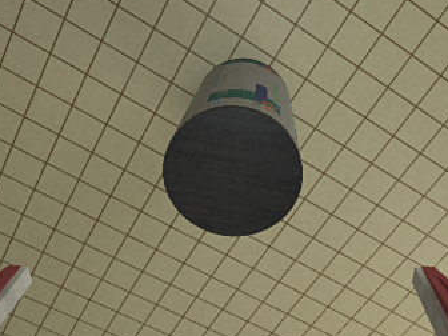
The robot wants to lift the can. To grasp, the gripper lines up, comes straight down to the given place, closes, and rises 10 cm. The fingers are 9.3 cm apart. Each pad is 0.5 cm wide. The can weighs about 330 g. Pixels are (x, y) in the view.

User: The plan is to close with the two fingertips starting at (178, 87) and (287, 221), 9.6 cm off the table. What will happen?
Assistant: It's held firmly, and lifts cleanly.
